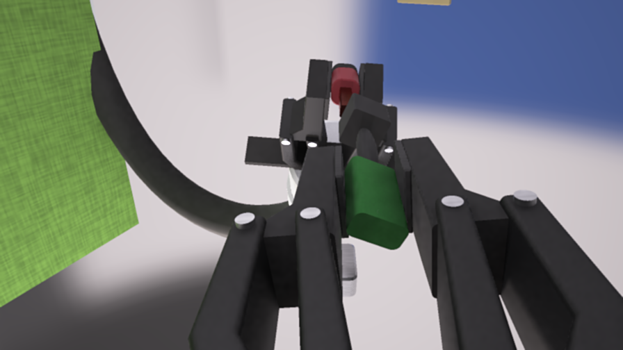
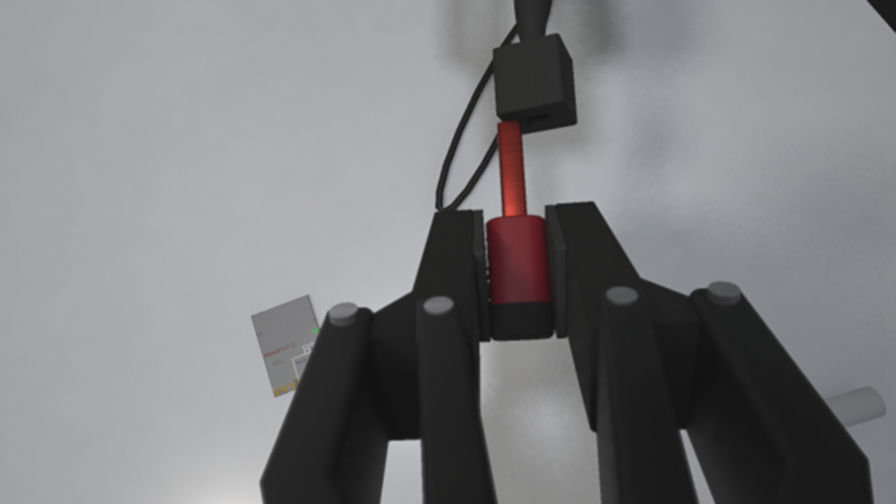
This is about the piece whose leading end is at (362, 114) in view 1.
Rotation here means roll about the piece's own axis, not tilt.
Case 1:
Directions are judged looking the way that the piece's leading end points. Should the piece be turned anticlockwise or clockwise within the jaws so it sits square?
anticlockwise
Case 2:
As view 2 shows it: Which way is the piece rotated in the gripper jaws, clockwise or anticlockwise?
anticlockwise
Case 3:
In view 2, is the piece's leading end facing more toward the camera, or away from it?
toward
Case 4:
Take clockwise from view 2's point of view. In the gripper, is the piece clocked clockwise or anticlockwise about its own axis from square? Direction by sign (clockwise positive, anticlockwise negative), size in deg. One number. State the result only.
-29
